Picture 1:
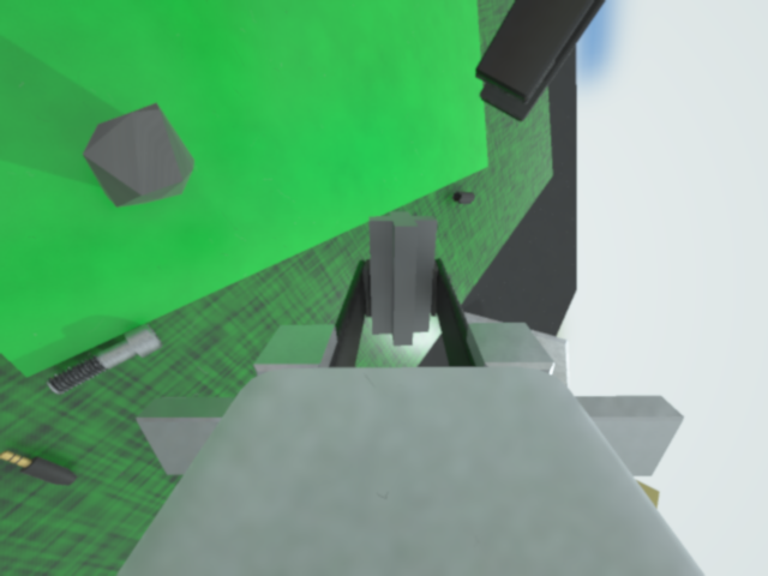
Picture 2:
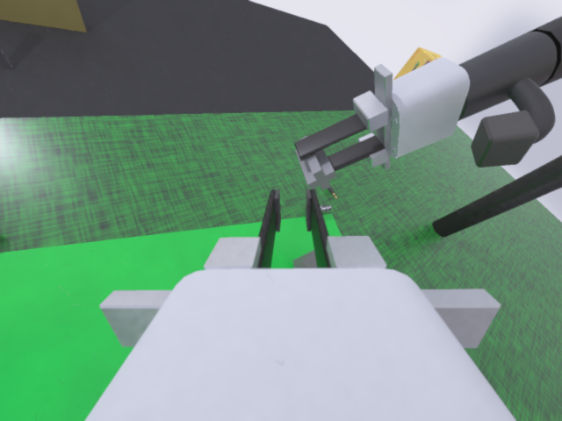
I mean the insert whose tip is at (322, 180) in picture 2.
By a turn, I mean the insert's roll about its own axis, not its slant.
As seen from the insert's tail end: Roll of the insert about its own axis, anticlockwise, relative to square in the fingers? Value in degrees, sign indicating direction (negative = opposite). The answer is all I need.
-6
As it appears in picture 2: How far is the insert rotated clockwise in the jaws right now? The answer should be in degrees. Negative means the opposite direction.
-6
